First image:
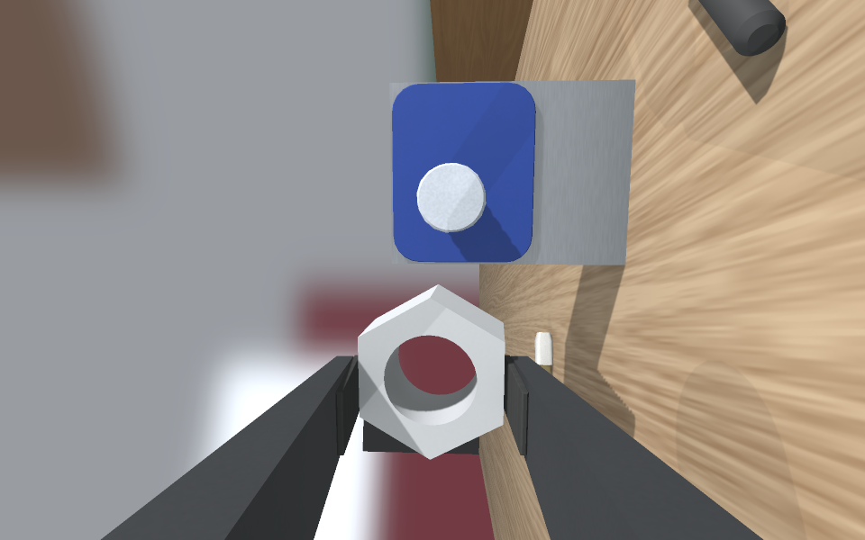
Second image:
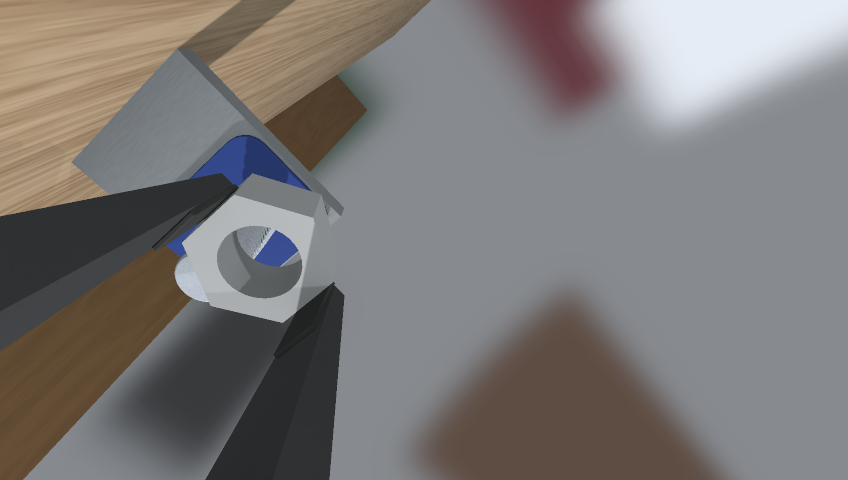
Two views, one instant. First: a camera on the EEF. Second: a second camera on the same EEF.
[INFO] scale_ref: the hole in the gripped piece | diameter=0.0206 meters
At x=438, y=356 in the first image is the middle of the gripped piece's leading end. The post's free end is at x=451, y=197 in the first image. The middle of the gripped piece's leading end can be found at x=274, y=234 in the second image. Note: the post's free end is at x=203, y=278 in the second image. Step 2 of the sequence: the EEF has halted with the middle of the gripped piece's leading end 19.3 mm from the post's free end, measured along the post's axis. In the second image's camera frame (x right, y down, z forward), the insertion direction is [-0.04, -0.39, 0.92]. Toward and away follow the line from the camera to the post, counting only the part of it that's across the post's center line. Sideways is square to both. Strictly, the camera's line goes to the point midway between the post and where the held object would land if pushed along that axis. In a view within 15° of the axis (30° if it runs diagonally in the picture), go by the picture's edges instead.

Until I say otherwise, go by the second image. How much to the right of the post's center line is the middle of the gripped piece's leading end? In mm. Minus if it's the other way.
8.1

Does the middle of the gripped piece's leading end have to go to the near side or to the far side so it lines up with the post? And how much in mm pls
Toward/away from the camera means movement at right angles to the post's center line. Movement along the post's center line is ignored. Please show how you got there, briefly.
Leading end at x=274, y=234, post at x=203, y=278
Gap along the axis ≈ 19.3 mm
Pushed straight on, it lands at x=290, y=212
Its miss has a component of 104.6 px to the near side
Scale that way ≈ 2.69 px/mm
Offset = 104.6 / 2.69 = 38.9 mm
So: 38.9 mm to the far side

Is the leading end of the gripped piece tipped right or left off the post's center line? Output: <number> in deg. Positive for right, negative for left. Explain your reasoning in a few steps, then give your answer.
Leading end at x=274, y=234
10 mm back along its center line: x=266, y=250
If it were straight, that would be at x=264, y=249
The difference has a component of 2.8 px right
At about 3.93 px/mm, that's 2.8 / 3.93 = 0.7 mm
Its rear end leans asin(0.7 / 10) = 4° that way, so its leading end points left
So: -4

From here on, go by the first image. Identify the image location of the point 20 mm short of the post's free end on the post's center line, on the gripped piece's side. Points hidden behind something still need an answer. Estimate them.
x=449, y=197

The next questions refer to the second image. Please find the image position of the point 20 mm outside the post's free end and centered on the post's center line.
x=175, y=309

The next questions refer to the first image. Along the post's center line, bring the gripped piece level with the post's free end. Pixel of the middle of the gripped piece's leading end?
x=441, y=335
